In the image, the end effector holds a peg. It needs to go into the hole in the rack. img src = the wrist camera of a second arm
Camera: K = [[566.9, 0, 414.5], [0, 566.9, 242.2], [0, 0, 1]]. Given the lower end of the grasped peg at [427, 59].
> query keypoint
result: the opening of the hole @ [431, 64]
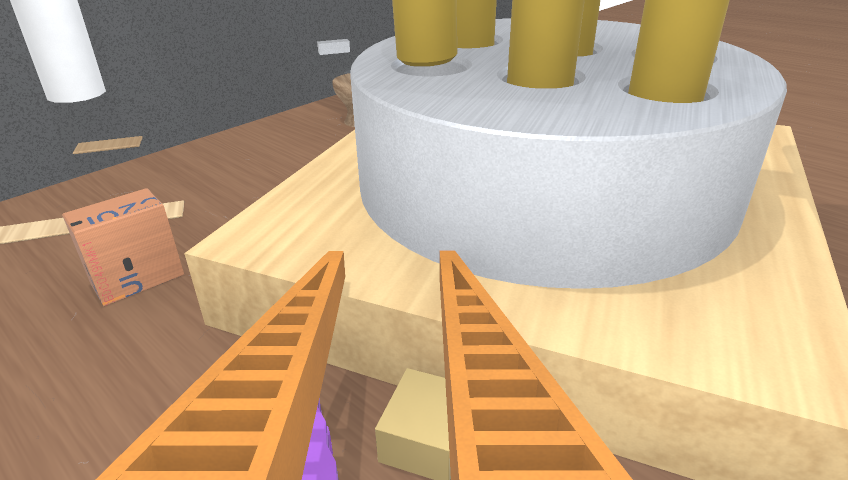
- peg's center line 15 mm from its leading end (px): [425, 18]
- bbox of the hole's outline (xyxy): [396, 55, 466, 74]
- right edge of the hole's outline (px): [466, 63]
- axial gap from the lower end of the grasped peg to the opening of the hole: 1 mm
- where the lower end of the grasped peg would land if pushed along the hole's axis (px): [427, 61]
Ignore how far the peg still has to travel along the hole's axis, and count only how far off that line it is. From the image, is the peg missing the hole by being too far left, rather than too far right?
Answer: Yes
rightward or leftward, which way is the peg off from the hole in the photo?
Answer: leftward
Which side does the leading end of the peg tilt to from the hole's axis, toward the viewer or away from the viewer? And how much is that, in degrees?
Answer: 0.8° toward
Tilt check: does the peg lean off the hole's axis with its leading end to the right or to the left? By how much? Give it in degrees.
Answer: 2.5° right
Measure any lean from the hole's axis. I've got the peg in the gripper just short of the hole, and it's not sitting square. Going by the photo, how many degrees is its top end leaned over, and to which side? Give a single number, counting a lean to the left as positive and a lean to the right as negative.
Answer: 2.5°
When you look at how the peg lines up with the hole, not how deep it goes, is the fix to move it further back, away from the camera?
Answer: No
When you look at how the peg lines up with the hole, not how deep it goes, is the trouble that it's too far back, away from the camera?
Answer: Yes
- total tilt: 2.7°
